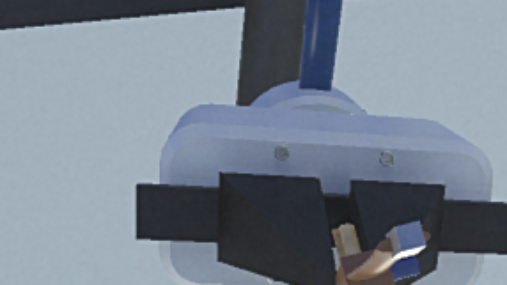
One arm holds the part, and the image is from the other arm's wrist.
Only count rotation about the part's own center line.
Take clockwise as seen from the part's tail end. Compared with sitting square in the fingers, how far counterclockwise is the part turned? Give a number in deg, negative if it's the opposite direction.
-16
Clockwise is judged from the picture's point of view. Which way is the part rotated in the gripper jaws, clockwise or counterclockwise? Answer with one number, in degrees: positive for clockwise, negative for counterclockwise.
-16
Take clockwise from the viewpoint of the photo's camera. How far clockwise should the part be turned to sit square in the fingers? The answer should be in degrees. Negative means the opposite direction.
16
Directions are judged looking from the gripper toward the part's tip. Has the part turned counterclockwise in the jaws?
No
